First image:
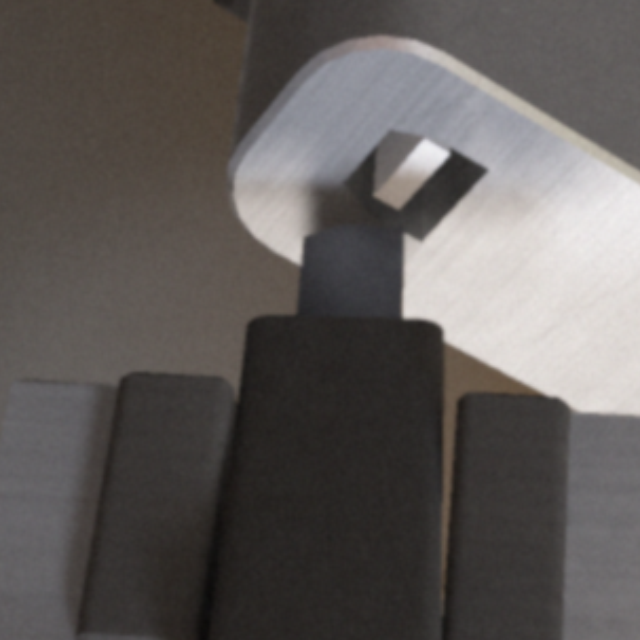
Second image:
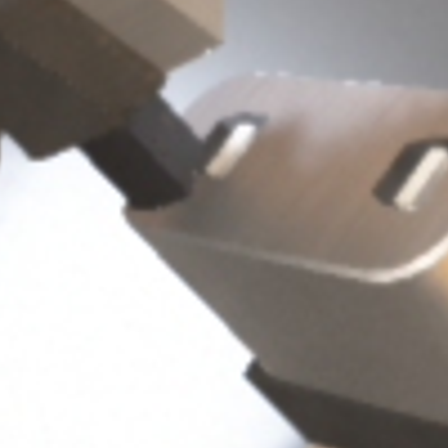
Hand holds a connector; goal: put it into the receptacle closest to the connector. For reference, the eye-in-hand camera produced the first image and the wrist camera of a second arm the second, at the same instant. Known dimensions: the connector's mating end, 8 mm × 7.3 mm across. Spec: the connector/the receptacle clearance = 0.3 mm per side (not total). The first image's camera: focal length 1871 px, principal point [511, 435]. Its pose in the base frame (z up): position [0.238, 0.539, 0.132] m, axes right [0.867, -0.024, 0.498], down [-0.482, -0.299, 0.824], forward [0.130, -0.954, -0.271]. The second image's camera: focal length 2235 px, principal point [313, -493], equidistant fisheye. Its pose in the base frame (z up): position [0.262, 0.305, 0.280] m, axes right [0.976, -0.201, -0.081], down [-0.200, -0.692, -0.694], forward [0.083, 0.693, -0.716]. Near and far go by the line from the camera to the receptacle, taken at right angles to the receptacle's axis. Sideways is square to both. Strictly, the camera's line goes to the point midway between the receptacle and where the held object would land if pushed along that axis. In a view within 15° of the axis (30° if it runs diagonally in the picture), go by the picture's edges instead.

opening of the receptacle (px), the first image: [411, 182]
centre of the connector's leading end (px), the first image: [354, 264]
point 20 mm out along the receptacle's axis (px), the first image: [404, 378]
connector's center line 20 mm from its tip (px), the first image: [341, 465]
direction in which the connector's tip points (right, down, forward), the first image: [-0.02, -0.73, 0.69]
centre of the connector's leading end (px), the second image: [169, 182]
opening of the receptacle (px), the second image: [224, 143]
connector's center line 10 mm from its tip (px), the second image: [109, 116]
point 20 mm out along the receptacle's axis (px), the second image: [105, 10]
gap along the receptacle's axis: 2.3 mm
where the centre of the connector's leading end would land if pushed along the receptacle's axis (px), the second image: [183, 196]
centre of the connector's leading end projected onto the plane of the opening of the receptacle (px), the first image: [355, 244]
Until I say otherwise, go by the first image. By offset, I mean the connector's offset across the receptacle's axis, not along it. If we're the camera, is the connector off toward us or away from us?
away from us
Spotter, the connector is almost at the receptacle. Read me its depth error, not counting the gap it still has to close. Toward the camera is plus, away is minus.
-6.2 mm
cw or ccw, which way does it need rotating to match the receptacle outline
cw
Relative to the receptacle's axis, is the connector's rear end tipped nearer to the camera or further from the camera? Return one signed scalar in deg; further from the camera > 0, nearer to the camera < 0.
0
